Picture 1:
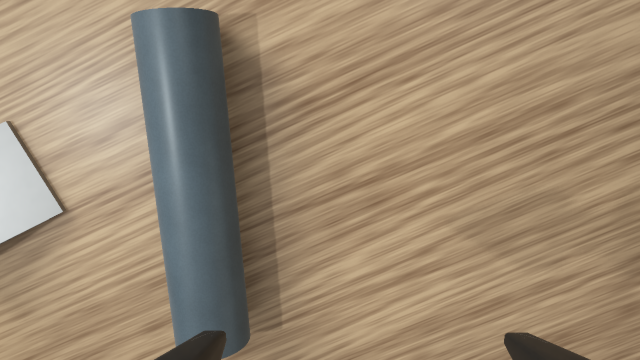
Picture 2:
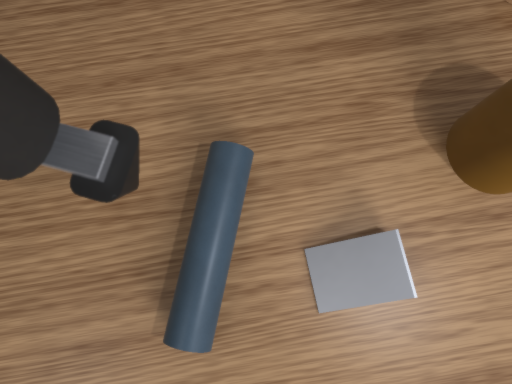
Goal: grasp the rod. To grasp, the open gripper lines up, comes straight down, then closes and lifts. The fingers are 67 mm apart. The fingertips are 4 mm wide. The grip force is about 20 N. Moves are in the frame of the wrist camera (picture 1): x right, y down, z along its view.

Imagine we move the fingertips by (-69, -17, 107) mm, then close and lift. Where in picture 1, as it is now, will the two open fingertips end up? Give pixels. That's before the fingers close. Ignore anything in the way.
(131, 223) and (269, 224)

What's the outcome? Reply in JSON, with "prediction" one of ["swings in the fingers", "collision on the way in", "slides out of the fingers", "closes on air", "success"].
{"prediction": "success"}

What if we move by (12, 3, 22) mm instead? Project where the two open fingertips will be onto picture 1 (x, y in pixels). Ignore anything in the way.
(282, 321) and (512, 322)

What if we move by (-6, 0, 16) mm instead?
(216, 317) and (458, 318)
